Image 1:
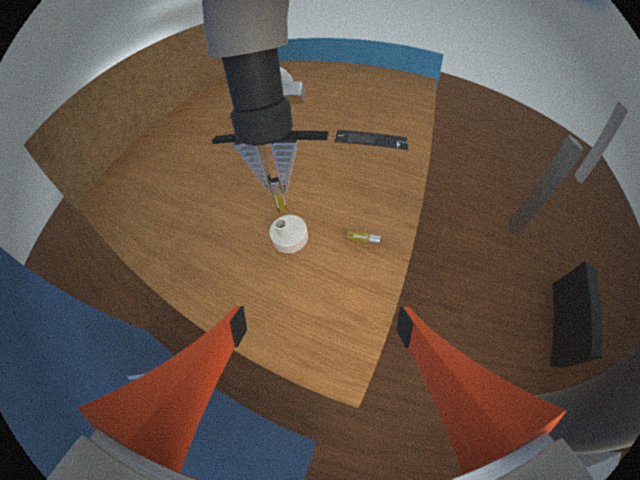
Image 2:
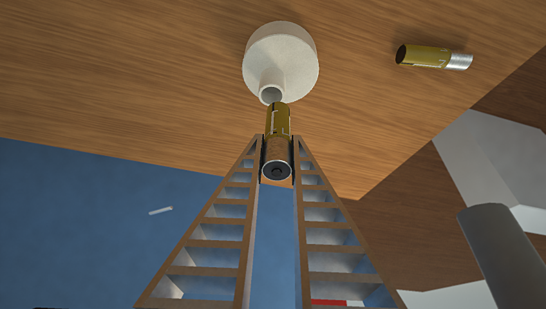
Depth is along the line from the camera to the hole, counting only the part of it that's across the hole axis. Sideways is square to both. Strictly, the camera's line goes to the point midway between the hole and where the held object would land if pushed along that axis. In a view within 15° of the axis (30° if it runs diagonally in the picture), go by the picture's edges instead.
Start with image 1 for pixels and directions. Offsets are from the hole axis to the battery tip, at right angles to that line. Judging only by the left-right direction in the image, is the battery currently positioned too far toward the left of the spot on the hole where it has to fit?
No
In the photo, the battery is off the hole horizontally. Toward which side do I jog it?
The left side
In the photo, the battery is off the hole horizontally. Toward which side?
The right side
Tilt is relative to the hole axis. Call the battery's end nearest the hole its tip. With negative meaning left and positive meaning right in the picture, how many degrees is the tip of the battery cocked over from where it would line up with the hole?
-4°
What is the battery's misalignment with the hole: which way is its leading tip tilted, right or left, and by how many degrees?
Left, 4 degrees
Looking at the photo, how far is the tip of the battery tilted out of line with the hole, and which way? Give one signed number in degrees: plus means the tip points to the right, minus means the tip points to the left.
-4°
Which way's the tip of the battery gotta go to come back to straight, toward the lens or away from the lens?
Away
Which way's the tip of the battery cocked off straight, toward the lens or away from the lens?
Toward
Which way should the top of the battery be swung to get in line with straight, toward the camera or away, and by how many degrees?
Toward the camera, 7°
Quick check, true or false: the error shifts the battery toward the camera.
False
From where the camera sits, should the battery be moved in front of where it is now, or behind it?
in front
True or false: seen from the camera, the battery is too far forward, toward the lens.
False
